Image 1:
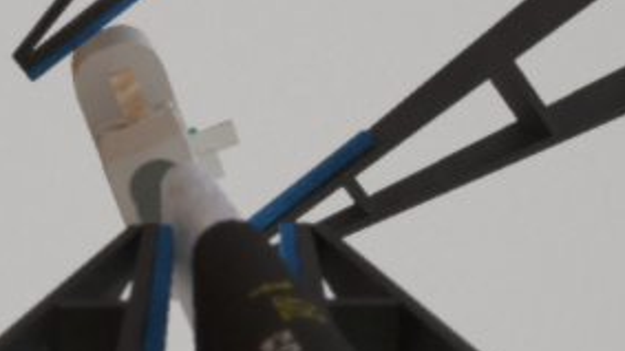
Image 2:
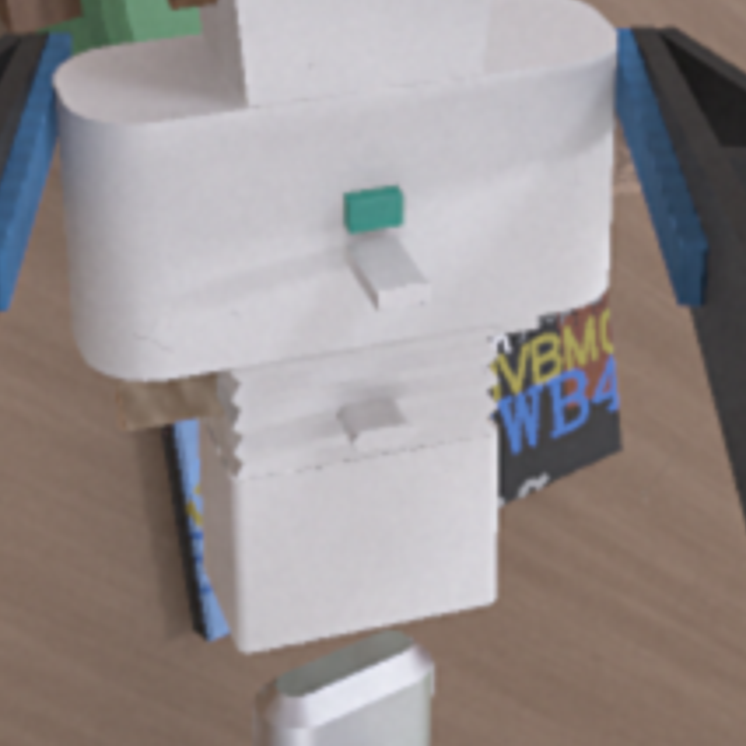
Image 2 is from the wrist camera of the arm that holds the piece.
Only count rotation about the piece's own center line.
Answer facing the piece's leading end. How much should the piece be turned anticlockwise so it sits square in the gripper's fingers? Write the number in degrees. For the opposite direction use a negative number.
+17

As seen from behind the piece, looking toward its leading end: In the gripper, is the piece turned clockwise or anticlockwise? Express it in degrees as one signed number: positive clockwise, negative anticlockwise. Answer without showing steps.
-17
